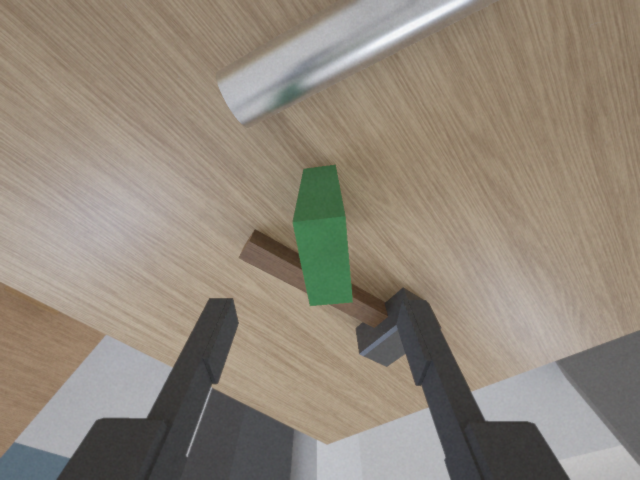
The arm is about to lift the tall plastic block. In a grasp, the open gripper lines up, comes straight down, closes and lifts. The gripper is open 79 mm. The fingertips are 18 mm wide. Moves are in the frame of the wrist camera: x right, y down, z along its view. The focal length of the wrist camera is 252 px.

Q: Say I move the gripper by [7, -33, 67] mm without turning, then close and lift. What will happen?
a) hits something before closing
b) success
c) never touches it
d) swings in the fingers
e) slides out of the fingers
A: b
